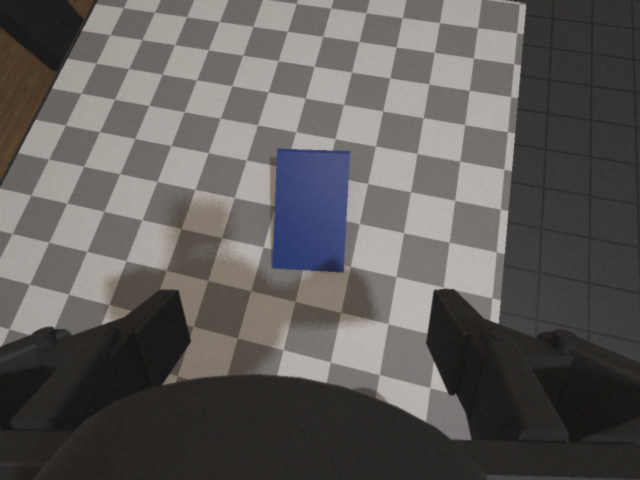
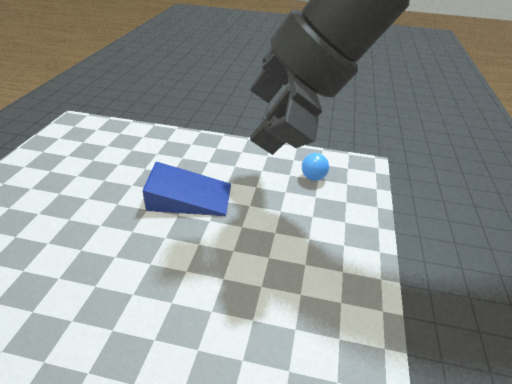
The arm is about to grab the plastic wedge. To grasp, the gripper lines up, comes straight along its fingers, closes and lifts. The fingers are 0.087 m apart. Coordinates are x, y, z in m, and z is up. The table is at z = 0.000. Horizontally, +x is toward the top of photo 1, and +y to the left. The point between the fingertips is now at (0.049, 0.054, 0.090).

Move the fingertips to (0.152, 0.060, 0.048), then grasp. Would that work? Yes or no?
No

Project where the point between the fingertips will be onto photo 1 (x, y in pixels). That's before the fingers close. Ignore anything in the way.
(304, 132)

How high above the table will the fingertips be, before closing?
0.048 m

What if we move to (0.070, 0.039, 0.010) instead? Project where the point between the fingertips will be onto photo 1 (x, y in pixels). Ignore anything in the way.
(340, 279)

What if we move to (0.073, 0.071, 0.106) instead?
(248, 241)

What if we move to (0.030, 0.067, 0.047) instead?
(287, 352)

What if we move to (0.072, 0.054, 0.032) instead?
(315, 270)

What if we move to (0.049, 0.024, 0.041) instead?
(371, 313)

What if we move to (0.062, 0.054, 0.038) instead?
(314, 288)

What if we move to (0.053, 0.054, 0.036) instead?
(315, 304)
